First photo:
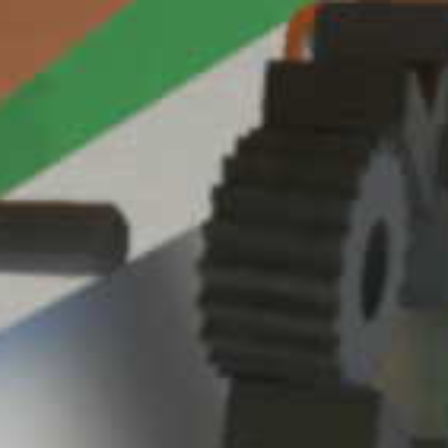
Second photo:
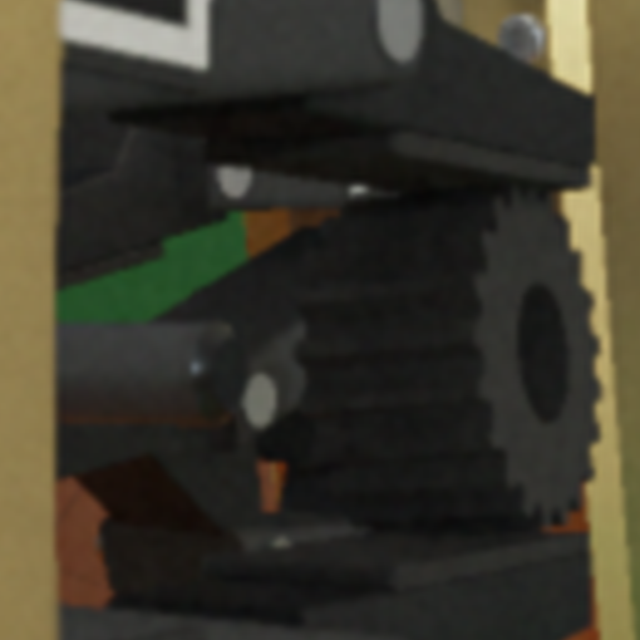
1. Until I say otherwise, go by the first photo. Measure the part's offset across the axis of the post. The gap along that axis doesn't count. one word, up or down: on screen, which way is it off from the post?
down

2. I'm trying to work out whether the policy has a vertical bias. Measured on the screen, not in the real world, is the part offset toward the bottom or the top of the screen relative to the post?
Bottom

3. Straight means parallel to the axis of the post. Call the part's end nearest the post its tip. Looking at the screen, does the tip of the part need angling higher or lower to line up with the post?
Lower

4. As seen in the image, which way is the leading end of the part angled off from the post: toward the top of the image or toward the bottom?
top

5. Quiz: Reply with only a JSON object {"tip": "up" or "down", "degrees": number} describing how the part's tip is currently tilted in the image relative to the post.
{"tip": "up", "degrees": 5}

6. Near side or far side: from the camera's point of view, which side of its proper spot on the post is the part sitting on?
Far side
